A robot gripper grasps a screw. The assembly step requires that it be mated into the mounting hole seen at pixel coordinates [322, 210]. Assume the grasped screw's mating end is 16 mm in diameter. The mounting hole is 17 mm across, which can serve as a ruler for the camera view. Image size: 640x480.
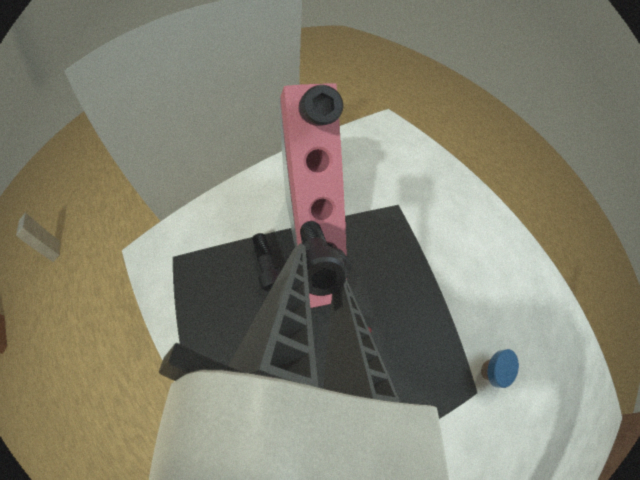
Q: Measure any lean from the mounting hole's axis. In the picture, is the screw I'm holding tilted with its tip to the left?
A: No
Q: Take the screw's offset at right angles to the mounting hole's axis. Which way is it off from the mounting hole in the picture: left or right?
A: Left
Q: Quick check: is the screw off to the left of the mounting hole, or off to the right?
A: It's off to the left.
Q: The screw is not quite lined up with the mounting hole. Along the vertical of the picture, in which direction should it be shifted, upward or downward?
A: Upward
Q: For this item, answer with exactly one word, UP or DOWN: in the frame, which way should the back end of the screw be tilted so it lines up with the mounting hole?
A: UP
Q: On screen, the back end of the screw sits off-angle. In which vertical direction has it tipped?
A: Down
